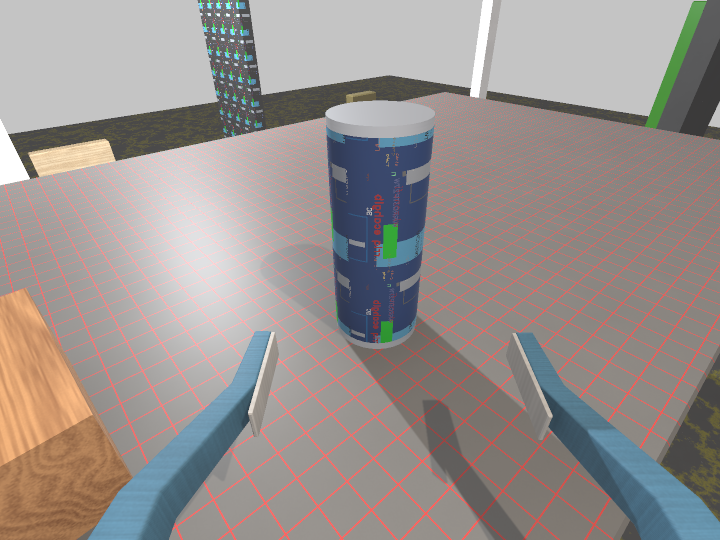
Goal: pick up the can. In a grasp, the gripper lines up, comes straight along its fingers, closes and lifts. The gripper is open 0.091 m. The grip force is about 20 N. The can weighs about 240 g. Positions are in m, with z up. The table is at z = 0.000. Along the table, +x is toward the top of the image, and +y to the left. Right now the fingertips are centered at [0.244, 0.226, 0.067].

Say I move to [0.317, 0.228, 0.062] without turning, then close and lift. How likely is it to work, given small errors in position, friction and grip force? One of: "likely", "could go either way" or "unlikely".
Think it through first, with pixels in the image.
Open fingertips: [297, 255] and [462, 255]
Their height above the table: 0.062 m
Way in: clear.
The fingers overlap it by 0.010 m from their tips.
They meet a corner or a slope.
That's too steep for friction to hold.
Answer: unlikely

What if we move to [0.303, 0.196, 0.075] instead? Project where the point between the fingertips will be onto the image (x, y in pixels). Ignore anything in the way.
[444, 248]

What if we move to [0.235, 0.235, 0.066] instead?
[370, 363]

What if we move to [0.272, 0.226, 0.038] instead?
[386, 346]
